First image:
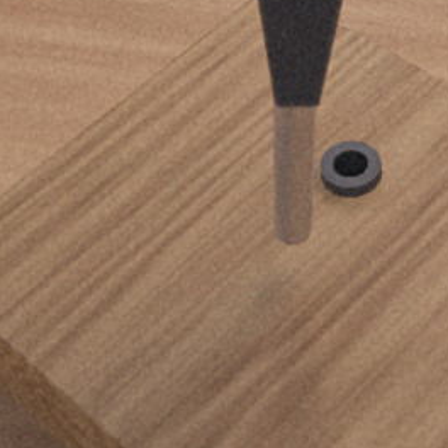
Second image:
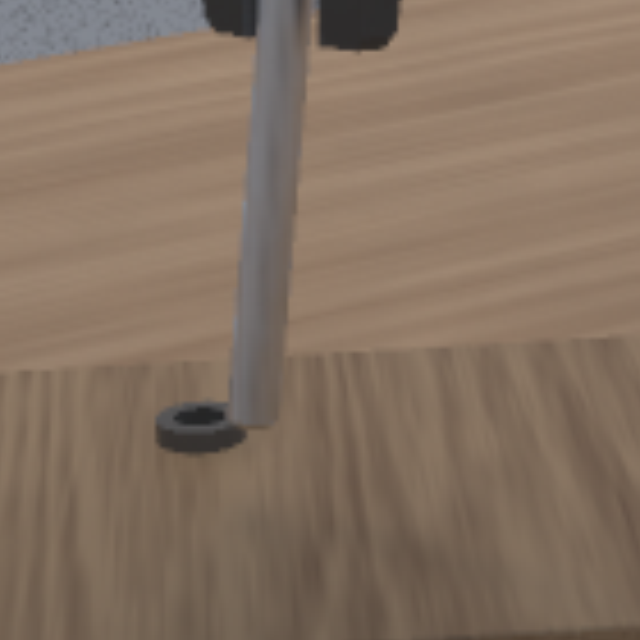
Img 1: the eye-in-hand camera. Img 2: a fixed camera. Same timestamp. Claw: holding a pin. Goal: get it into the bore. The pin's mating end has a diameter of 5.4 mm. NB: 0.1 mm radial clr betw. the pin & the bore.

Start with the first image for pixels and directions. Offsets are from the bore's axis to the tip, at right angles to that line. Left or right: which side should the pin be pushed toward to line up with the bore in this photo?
right

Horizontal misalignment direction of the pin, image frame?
left

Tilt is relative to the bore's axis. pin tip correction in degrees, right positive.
6

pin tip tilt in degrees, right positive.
-6

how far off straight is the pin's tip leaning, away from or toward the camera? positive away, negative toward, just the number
+4°

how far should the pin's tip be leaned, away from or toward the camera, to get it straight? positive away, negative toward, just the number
-4°

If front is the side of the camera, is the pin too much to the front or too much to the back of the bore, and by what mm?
Too much to the front, 16.6 mm.

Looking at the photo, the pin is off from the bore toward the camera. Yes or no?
Yes
